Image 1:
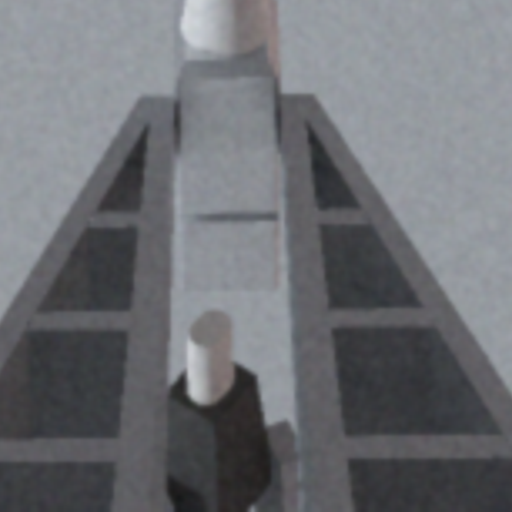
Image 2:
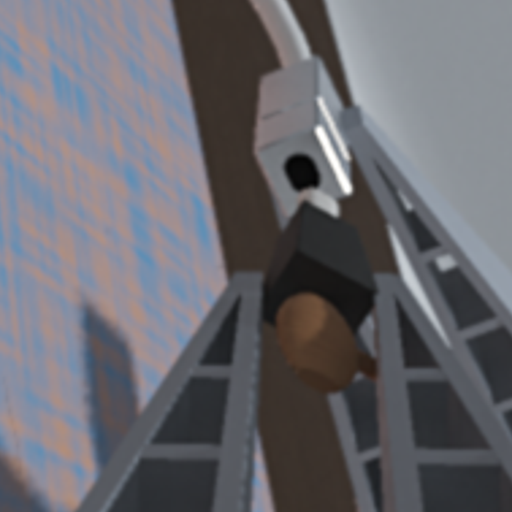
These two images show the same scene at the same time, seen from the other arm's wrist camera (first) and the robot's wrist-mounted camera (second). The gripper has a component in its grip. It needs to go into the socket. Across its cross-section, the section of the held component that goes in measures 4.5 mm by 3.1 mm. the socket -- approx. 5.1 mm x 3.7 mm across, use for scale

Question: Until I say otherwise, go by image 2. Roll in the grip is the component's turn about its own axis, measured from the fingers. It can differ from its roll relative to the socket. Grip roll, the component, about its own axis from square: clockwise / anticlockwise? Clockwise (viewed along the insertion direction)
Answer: clockwise
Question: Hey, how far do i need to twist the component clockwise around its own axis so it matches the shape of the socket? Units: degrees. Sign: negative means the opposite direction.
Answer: 36
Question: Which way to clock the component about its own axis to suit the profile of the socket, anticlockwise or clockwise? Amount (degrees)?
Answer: 36° clockwise
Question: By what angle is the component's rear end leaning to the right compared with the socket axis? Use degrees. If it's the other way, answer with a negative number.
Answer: 0
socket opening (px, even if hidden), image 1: (229, 249)
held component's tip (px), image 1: (209, 328)
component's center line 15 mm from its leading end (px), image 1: (212, 443)
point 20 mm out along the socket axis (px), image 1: (231, 410)
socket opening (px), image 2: (302, 173)
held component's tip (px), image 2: (316, 204)
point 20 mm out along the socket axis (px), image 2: (301, 256)
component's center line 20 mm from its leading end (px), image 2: (317, 297)
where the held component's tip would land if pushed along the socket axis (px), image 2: (316, 167)
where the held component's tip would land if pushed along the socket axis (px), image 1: (208, 249)
